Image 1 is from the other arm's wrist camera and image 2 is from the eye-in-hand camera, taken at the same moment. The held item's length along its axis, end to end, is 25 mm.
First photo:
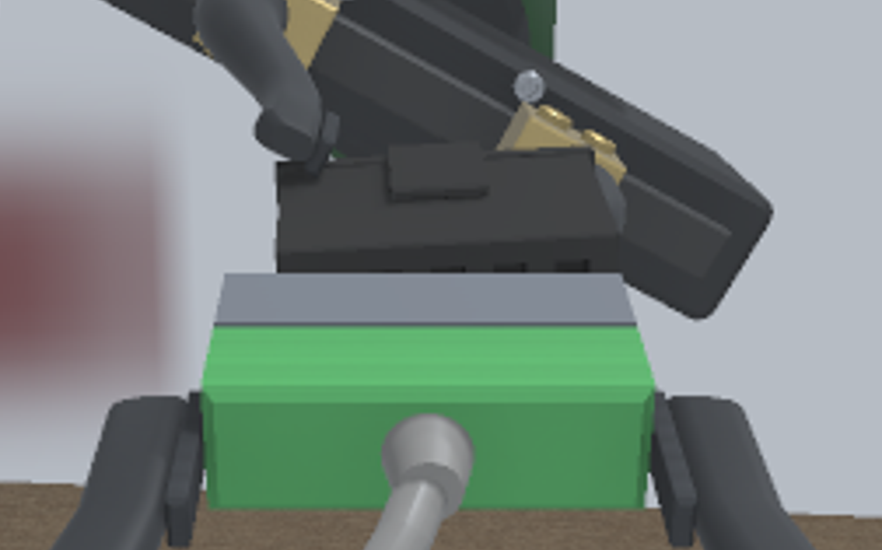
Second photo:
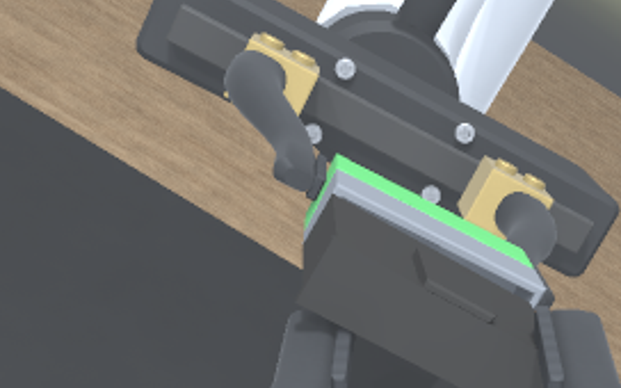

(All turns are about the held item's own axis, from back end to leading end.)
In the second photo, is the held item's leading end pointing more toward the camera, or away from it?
away
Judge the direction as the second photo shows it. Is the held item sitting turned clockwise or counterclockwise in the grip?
clockwise
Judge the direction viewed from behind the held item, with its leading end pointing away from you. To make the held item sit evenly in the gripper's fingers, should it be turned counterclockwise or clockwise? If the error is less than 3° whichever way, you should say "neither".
counterclockwise
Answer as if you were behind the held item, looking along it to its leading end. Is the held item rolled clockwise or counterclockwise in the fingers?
clockwise
